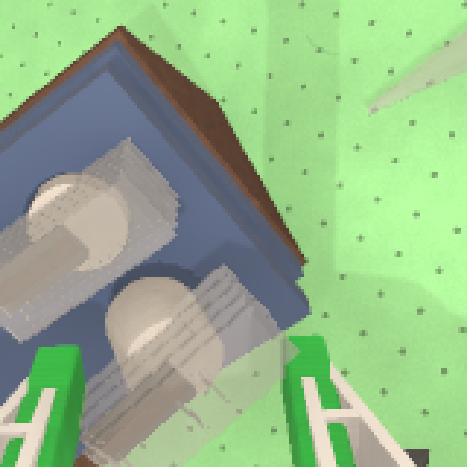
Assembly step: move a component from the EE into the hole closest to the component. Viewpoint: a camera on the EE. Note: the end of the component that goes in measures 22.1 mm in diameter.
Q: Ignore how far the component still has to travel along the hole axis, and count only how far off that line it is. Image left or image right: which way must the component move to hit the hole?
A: Image right

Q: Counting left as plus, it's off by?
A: 2.0 mm

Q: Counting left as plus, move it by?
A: -2.0 mm

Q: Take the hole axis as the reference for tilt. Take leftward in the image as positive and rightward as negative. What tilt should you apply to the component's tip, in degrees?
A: -17°

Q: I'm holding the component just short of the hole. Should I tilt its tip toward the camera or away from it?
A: Toward the camera.

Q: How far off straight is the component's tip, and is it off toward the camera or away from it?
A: 6°, away from the camera

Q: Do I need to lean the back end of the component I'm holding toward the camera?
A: No.
